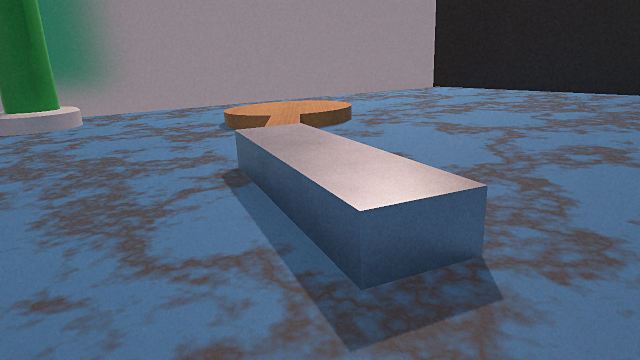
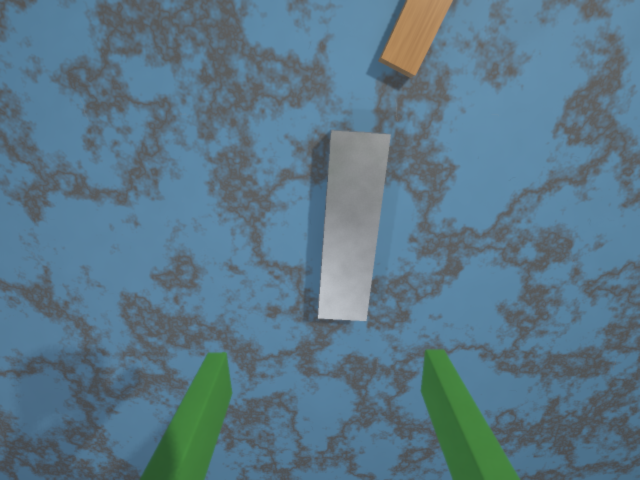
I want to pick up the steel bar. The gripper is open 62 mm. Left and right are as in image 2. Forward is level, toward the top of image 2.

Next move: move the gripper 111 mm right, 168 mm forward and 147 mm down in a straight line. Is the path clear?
Yes.
